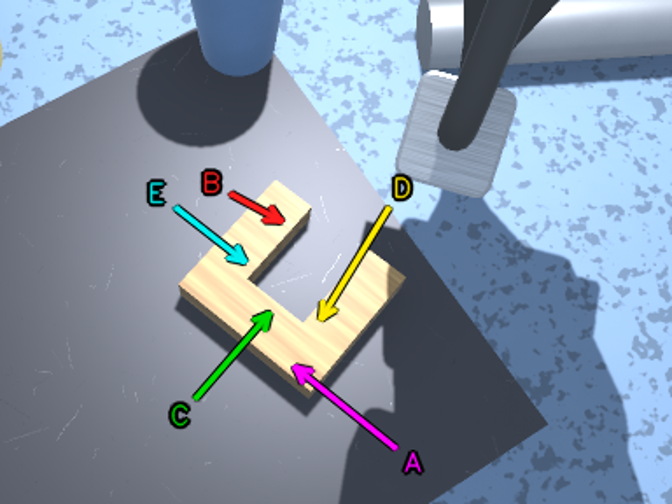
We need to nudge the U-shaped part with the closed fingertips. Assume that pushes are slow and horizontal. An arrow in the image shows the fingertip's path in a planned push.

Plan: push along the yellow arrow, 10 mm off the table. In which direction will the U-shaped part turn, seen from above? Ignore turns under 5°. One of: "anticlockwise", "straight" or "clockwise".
clockwise
